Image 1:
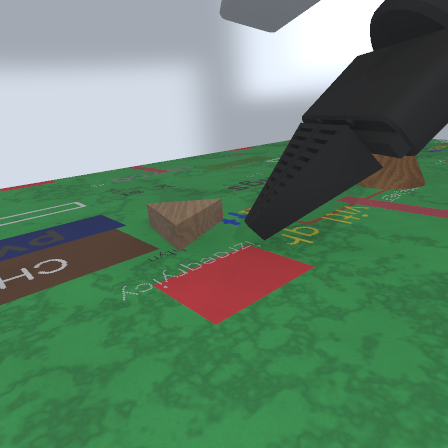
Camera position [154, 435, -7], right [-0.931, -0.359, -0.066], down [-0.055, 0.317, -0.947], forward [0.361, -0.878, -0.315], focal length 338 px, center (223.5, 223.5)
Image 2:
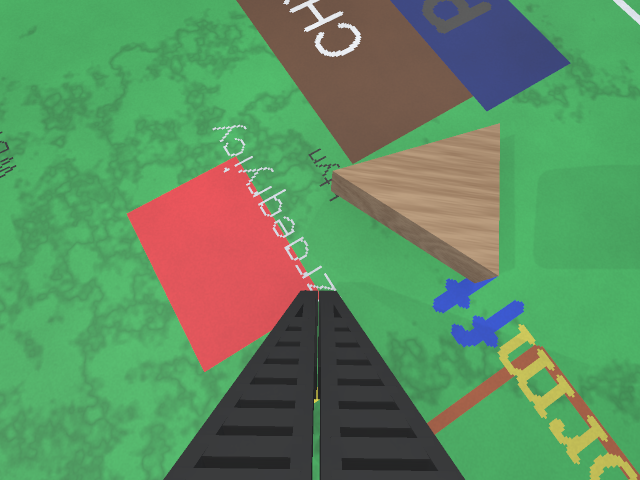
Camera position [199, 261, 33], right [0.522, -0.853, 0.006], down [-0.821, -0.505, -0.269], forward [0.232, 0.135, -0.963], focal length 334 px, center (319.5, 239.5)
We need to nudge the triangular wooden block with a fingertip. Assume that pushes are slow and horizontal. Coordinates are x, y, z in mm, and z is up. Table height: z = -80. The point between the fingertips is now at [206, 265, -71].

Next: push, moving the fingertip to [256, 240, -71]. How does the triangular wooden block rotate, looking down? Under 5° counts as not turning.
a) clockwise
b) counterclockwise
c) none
b
